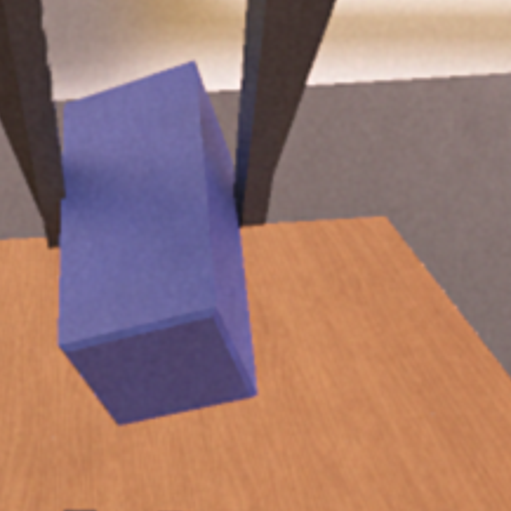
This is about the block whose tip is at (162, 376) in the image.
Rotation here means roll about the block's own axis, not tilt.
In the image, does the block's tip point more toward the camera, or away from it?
Toward
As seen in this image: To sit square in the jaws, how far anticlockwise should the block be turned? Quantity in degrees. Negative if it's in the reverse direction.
-18.4
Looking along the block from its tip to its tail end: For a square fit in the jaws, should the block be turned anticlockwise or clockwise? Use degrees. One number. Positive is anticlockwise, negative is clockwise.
-18.4
